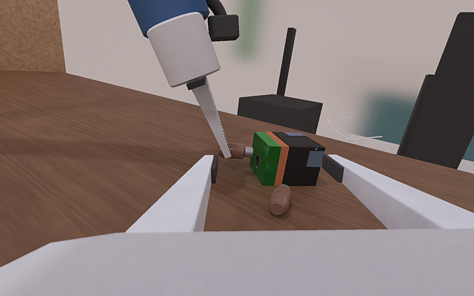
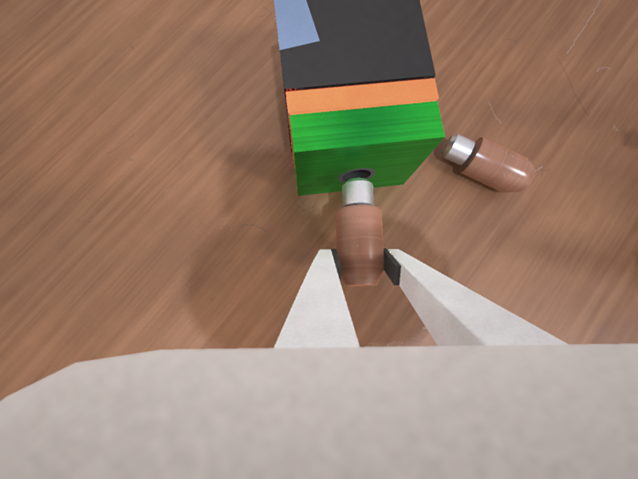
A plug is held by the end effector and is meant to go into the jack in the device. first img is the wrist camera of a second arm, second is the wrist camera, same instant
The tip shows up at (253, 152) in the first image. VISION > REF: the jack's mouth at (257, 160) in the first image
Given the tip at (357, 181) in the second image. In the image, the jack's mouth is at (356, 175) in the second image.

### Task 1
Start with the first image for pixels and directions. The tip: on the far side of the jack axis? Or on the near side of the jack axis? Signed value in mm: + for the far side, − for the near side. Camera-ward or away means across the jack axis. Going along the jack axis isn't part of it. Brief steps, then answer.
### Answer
The first image: tip at (253, 152), jack at (257, 160)
The second image: tip at (357, 181), jack at (356, 175)
Let g be the gap along the axis, d the offset away from the first image's camera, and s the offset downward in the first image
s ≈ -10.7 mm
In the first image it looks 5.9 mm out along the axis: 0.94 g + 0.34 d + 0.01 s = 5.9
In the second image it looks -0.1 mm across the axis (right is positive): -0.98 d + 0.17 s = -0.1
Solving: g = 7.0 mm, d = -1.8 mm
Final answer: -1.8

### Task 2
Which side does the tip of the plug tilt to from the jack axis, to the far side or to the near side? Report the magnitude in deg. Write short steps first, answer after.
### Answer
If it were straight, the plug would be seen about 71° from end-on
It's seen about 77° from end-on
Its rear end leans 77 - 71 = 6° to the far side, so its tip points to the near side
Final answer: near side, 6°
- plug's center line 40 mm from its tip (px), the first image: (223, 150)
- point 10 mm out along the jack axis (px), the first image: (250, 160)
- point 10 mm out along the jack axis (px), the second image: (359, 195)
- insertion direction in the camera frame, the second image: [-0.12, -0.98, 0.17]
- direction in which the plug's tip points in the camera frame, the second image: [-0.01, -0.98, 0.19]
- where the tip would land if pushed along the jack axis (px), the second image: (355, 167)
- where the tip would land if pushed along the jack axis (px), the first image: (258, 152)

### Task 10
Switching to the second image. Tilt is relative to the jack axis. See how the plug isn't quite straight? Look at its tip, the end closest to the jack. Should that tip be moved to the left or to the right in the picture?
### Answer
Left

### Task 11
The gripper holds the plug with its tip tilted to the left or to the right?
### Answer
The tip is tilted to the right.
